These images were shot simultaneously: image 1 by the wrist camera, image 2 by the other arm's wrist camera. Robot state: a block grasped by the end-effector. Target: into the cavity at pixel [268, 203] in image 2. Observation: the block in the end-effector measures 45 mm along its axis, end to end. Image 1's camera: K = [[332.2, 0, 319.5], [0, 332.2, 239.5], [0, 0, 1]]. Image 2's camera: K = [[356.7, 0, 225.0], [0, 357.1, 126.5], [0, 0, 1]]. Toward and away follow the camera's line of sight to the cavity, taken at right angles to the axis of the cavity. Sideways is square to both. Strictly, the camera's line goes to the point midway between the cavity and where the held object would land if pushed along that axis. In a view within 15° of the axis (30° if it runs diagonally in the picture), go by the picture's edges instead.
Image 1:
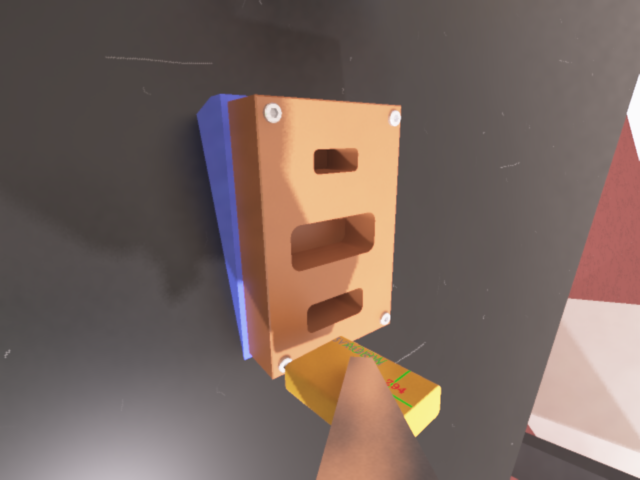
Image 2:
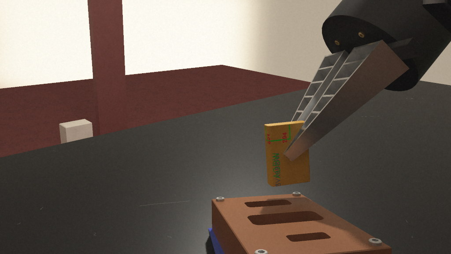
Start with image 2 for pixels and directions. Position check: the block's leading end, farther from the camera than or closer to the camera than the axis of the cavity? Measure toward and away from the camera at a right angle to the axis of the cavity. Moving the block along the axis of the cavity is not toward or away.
Farther
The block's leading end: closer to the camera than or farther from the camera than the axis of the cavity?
Farther
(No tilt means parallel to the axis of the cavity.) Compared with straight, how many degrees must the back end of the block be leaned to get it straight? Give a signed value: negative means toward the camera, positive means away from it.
+5°
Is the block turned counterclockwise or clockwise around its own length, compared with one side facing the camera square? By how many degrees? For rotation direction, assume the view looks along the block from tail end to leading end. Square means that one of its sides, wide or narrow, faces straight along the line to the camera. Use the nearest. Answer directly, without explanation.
21 degrees counterclockwise
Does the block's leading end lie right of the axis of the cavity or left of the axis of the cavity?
Right
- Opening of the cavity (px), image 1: (336, 309)
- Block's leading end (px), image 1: (316, 361)
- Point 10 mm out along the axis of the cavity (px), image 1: (351, 318)
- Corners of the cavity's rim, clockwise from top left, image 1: (306, 306), (363, 286), (362, 311), (307, 335)
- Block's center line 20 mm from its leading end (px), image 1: (352, 384)
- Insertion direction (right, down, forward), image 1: [-0.60, -0.22, 0.77]
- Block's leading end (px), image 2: (288, 182)
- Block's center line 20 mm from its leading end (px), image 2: (287, 156)
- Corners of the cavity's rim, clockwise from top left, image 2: (243, 202), (286, 199), (293, 204), (248, 207)
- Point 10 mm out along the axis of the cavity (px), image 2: (268, 189)
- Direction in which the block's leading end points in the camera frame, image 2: [0.07, 0.99, 0.14]
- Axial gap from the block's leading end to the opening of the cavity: 11.7 mm
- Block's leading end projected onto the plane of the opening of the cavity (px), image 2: (288, 197)
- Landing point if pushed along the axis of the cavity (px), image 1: (300, 347)
